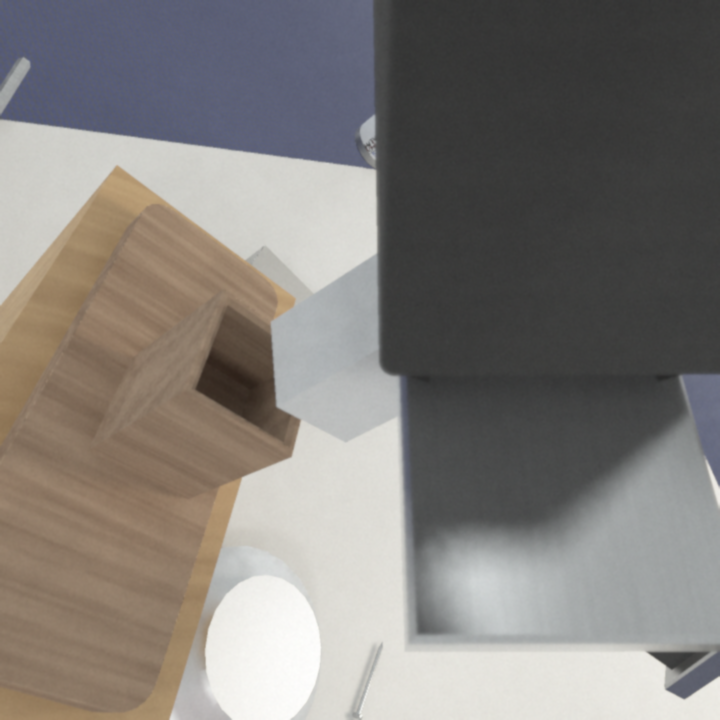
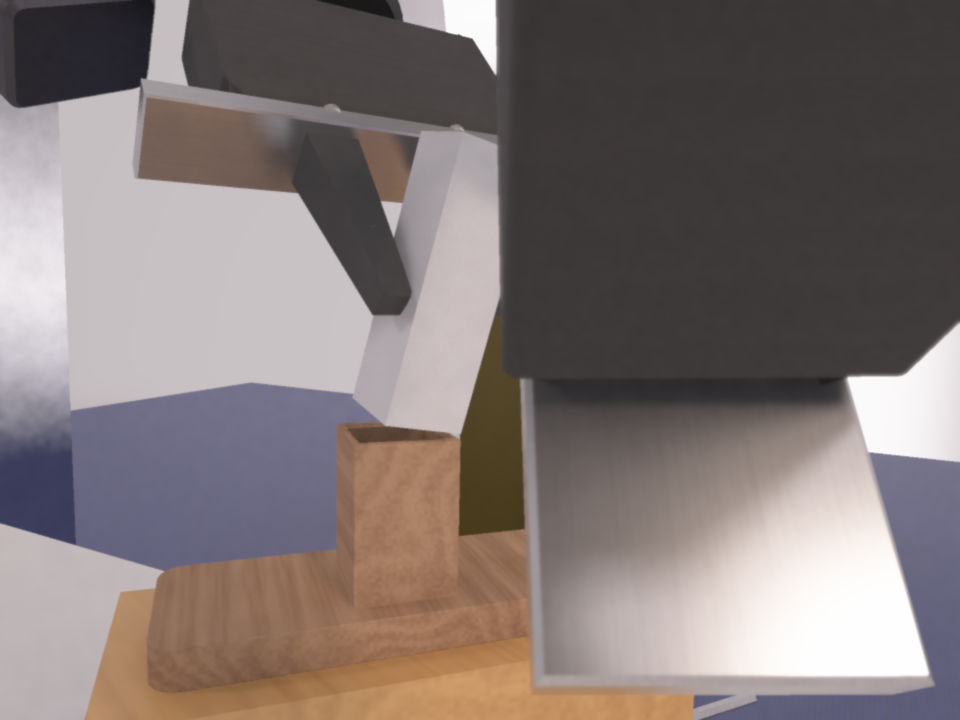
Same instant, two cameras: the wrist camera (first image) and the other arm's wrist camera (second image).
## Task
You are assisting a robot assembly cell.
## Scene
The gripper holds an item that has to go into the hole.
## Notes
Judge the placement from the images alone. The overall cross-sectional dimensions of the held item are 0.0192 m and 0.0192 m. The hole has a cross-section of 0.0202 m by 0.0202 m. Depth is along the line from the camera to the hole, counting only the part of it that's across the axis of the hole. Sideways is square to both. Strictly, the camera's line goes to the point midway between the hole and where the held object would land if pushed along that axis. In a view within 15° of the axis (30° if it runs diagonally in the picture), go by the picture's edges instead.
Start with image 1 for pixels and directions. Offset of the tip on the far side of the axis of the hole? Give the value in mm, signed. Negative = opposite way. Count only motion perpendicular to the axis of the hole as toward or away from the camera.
+5
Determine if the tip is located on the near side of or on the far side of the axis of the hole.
Far side
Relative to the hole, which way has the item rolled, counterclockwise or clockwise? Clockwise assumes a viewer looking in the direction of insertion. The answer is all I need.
Counterclockwise
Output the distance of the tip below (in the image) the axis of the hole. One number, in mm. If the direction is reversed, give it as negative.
+6
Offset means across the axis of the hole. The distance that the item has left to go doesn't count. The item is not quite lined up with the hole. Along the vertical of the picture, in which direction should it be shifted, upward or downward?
Upward
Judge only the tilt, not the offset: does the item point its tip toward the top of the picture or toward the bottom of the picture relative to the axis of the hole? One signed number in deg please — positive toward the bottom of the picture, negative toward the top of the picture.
+2
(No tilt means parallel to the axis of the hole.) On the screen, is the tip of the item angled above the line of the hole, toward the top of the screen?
No
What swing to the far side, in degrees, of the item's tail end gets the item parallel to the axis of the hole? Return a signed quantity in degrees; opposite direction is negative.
-14
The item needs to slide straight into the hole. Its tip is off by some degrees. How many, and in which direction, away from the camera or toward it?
14 degrees, toward the camera.
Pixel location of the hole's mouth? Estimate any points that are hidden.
(258, 371)
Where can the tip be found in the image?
(308, 382)
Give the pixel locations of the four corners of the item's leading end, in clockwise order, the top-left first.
(270, 321), (334, 363), (345, 442), (276, 406)
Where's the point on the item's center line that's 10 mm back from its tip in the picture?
(349, 359)
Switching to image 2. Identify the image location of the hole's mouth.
(395, 430)
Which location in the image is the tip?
(405, 415)
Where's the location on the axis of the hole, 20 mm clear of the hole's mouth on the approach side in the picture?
(396, 348)
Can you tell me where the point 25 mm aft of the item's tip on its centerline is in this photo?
(433, 311)
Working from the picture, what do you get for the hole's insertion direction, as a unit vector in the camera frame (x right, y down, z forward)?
[-0.02, 0.99, 0.11]
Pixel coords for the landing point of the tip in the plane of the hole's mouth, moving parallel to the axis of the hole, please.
(405, 437)
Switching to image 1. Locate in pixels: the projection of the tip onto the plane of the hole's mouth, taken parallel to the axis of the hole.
(291, 391)
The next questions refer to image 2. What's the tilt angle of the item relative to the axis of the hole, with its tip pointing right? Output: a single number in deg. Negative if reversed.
-14
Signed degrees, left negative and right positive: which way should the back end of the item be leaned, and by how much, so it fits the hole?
-14°
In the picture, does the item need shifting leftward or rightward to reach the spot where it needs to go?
It needs shifting leftward.
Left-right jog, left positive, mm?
2 mm
